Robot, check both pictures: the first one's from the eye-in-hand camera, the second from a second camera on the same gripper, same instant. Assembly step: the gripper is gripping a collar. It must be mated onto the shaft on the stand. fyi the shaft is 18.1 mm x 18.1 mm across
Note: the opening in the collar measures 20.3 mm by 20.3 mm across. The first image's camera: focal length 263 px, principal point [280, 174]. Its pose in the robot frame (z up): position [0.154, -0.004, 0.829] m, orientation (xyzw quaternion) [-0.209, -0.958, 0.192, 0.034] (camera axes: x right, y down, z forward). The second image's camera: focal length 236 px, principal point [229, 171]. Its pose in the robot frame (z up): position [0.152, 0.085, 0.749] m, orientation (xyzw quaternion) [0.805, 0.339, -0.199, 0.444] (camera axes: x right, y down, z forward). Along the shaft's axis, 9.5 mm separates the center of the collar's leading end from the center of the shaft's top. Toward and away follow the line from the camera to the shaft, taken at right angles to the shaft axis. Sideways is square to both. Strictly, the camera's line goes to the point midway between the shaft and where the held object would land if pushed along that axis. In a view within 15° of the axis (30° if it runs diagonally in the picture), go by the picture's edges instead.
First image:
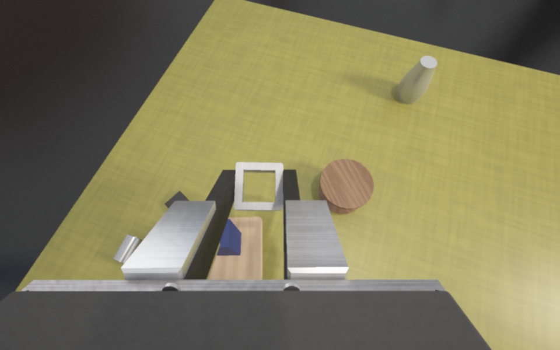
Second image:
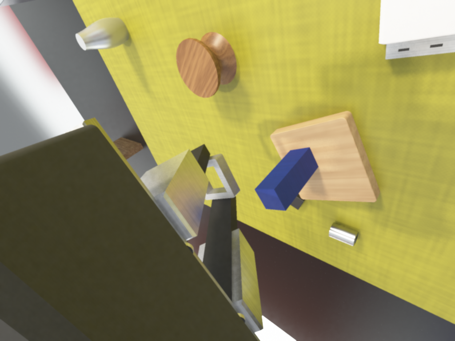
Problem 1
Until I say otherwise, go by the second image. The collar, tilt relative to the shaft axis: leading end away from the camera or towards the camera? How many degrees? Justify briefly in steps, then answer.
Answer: If it were straight, the collar would be seen about 61° from end-on
It's seen about 50° from end-on
Its tail end leans 61 - 50 = 11° towards the camera, so its leading end points away from the camera
Answer: 11° away
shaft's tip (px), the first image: [214, 233]
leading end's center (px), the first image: [259, 187]
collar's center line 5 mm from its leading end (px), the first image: [259, 186]
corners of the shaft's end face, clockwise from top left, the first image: [202, 219], [229, 218], [228, 247], [199, 247]
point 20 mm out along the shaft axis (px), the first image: [206, 226]
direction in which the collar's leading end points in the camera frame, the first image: [-0.07, 0.21, 0.98]
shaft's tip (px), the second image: [269, 199]
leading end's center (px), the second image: [216, 175]
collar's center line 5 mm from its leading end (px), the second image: [212, 178]
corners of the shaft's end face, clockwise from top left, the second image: [254, 189], [274, 189], [285, 210], [265, 209]
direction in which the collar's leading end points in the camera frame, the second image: [0.54, -0.50, 0.68]
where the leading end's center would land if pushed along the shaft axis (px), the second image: [225, 167]
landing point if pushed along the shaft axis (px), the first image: [260, 192]
